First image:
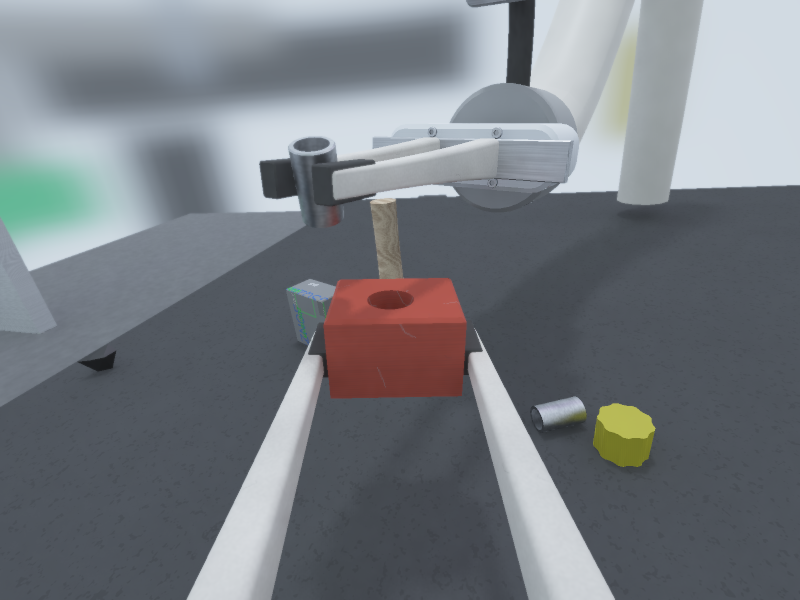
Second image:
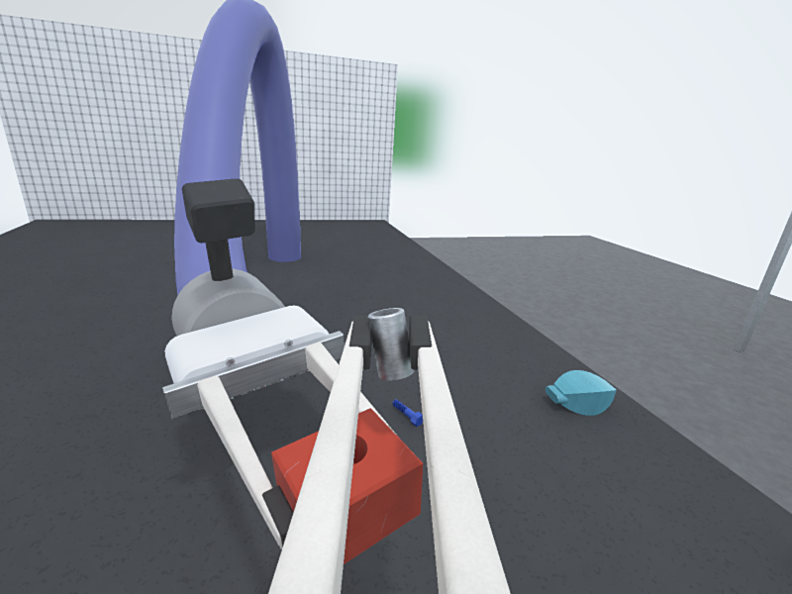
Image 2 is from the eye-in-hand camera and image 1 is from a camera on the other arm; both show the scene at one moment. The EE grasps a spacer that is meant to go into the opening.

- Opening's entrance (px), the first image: x=390, y=299
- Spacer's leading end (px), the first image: x=323, y=216
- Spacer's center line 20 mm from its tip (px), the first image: x=313, y=156
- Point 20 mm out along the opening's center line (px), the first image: x=389, y=243
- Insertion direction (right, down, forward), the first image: [0.01, 0.91, 0.41]
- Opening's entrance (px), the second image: x=346, y=449
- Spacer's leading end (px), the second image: x=396, y=373
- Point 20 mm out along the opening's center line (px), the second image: x=343, y=408
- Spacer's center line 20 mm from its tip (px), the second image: x=387, y=322
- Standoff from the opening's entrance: 28 mm
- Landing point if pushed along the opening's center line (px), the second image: x=395, y=430
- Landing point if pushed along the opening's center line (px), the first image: x=330, y=297
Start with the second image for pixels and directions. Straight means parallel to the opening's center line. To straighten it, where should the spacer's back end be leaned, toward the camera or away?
It should be leaned toward the camera.
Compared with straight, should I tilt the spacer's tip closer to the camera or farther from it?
Farther from the camera.
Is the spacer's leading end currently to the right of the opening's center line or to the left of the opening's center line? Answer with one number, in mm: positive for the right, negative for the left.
20
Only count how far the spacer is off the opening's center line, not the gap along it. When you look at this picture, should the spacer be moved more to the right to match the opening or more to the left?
left
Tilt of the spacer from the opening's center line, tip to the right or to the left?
Right
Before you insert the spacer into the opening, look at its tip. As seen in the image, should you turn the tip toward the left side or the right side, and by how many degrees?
The left side, 9 degrees
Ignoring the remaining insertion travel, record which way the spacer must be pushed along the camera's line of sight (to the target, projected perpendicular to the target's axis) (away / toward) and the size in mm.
Toward, 9 mm
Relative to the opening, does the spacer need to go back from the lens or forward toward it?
Forward toward the lens, 9 mm.
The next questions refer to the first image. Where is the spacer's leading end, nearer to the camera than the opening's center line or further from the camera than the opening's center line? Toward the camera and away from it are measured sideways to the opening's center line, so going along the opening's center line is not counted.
Further
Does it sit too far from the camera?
Yes.
